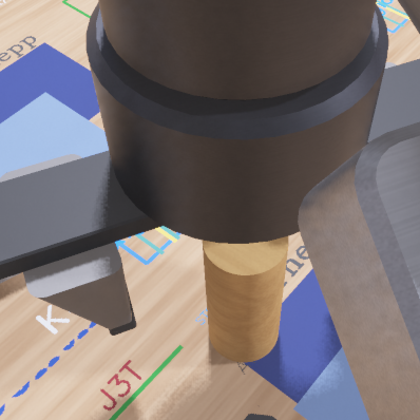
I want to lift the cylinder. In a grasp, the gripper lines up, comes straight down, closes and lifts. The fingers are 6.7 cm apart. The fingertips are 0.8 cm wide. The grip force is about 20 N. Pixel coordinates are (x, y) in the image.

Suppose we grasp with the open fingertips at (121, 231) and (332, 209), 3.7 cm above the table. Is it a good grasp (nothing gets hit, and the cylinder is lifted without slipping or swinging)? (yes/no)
no
